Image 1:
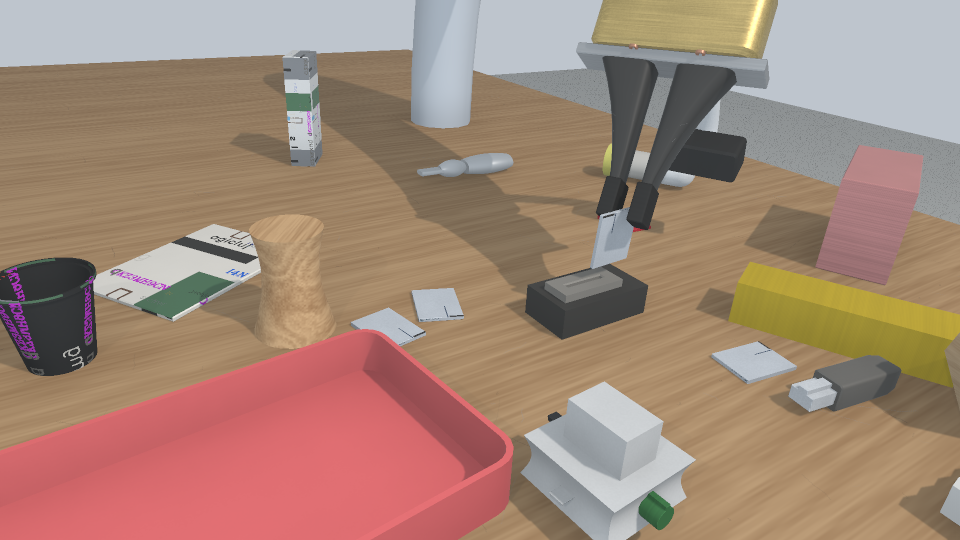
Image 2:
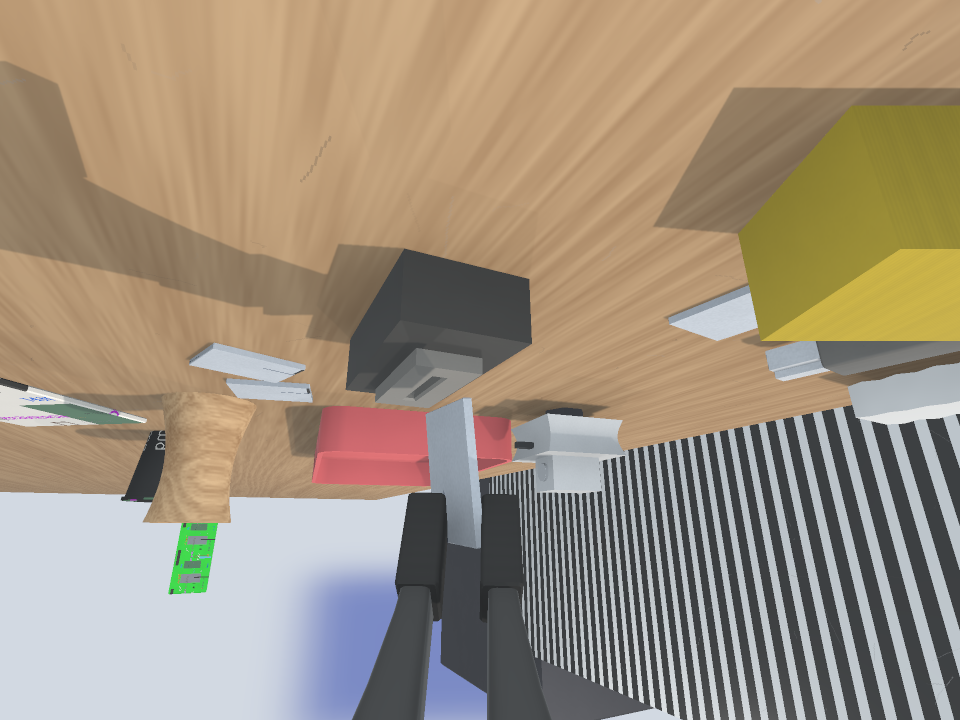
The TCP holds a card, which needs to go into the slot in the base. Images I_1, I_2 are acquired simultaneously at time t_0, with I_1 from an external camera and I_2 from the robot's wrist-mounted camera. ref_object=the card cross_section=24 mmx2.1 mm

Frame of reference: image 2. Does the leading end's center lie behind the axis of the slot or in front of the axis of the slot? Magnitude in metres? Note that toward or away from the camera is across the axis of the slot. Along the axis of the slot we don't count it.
in front, 0.0133 m
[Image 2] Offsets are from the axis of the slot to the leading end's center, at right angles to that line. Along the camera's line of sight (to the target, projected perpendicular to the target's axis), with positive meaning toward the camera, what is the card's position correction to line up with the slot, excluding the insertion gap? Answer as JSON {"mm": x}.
{"mm": -13.3}
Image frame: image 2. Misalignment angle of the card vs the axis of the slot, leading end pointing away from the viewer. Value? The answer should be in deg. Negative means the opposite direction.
-5.5
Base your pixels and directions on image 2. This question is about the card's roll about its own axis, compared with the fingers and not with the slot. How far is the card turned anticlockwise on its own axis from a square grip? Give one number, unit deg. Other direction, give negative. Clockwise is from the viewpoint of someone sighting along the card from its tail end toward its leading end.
-26.9
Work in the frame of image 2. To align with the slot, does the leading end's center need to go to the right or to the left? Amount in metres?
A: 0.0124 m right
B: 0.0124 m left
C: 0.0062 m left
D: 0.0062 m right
C
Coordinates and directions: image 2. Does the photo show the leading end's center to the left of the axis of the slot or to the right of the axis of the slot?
right
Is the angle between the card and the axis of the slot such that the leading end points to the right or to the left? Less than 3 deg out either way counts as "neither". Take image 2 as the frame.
left
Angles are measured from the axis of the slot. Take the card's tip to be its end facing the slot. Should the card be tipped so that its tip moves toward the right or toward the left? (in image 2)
Its tip should move toward the right.
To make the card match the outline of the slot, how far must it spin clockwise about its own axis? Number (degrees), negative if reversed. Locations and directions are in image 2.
-0.7
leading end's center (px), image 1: x=608, y=262
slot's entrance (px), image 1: x=584, y=280
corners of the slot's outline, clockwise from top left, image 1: x=564, y=284, x=600, y=274, x=603, y=276, x=568, y=286
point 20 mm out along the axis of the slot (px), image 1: x=588, y=246
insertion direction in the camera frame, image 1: [-0.04, 0.90, 0.44]
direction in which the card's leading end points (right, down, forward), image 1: [-0.07, 0.83, 0.56]
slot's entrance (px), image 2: x=423, y=389
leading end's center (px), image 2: x=446, y=406
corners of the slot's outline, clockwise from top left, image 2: x=405, y=399, x=434, y=377, x=444, y=378, x=413, y=400
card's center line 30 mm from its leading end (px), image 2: x=456, y=534
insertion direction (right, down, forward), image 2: [0.00, -0.94, 0.33]
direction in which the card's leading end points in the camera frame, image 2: [-0.10, -0.97, 0.23]
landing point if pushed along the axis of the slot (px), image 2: x=447, y=376
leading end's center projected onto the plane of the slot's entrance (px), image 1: x=606, y=275
